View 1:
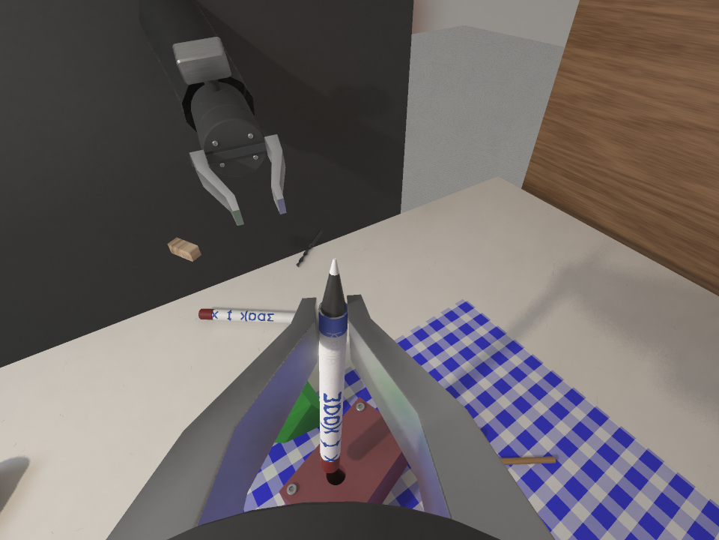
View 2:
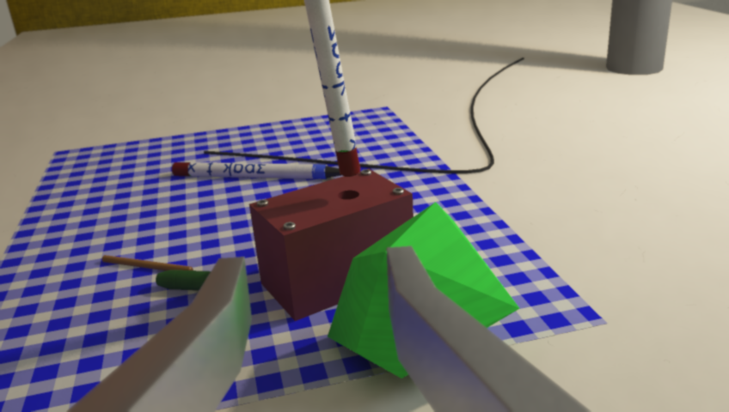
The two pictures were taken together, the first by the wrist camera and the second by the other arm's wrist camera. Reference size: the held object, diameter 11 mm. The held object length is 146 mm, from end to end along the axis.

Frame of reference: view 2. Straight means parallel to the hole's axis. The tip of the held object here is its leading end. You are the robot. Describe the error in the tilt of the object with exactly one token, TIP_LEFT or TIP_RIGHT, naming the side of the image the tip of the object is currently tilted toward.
TIP_RIGHT

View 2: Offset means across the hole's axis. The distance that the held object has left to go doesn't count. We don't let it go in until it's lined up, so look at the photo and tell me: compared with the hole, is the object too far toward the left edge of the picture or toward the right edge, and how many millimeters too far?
Toward the right edge, 2 mm

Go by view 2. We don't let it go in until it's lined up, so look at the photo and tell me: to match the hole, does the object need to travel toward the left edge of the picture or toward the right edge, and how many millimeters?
Toward the left edge, 2 mm

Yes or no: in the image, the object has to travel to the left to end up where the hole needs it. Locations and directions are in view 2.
Yes

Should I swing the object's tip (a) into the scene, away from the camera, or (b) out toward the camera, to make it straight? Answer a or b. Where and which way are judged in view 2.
b

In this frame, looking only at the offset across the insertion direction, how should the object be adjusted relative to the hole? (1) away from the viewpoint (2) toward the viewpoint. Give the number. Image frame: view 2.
1
